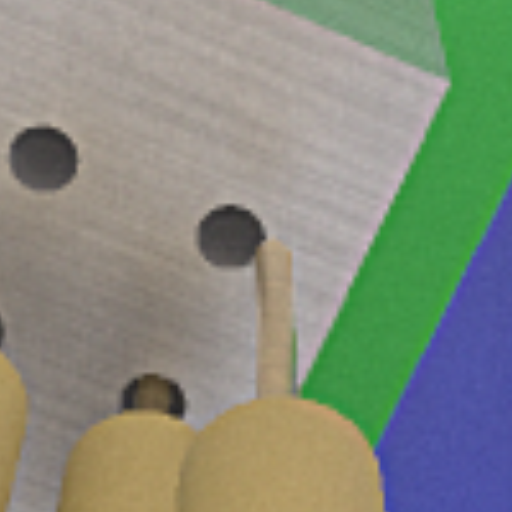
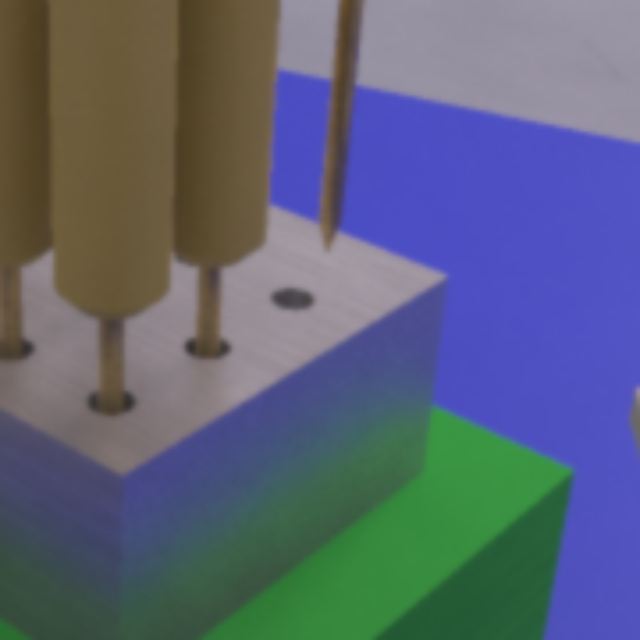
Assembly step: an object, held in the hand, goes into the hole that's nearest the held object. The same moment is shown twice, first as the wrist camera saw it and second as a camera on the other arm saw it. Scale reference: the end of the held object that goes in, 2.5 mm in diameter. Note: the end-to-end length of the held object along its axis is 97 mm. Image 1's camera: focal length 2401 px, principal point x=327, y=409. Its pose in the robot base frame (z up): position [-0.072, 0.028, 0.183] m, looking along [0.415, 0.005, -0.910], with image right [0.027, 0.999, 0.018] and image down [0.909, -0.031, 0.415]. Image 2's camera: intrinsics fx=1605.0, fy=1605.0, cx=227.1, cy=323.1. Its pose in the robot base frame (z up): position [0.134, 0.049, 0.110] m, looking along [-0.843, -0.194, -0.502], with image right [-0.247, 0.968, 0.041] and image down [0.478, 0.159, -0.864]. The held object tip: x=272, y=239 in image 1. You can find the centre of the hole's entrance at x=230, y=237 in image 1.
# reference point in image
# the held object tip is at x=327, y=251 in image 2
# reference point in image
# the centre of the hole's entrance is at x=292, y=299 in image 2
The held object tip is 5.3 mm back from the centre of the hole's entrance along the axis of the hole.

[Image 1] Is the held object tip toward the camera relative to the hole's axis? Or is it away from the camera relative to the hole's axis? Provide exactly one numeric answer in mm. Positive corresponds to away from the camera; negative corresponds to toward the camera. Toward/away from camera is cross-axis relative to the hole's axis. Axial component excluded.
-2.0

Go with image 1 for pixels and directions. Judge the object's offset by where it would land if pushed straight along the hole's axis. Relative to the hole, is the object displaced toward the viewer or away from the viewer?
Toward the viewer

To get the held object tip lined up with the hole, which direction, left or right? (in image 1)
Left

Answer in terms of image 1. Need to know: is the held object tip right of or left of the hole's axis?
Right
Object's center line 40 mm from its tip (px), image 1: x=280, y=506
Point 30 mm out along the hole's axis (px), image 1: x=220, y=418
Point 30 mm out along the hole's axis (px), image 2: x=311, y=31
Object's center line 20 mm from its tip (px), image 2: x=344, y=73
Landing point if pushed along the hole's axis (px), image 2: x=323, y=295
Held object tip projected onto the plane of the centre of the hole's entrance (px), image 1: x=272, y=212
